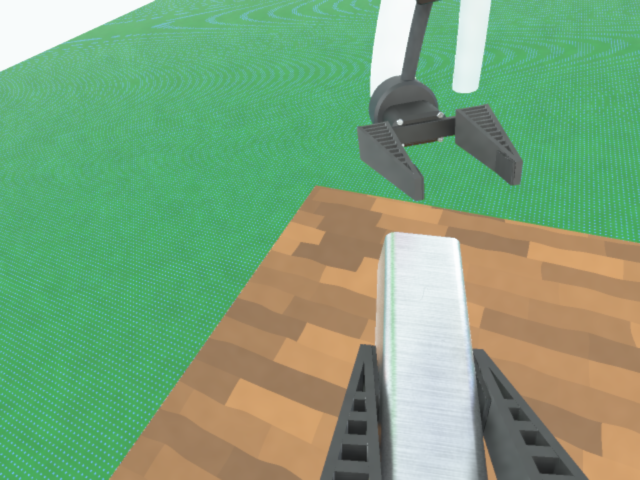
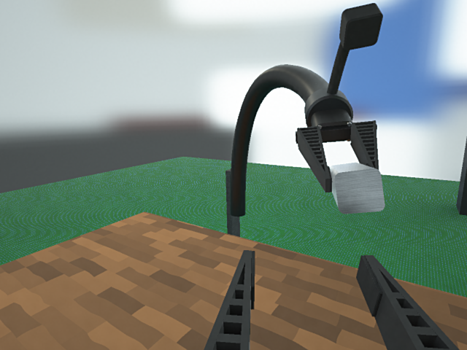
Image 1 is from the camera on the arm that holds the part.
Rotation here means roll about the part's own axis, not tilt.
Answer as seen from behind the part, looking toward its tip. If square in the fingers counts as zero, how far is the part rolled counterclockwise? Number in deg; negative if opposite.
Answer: -4
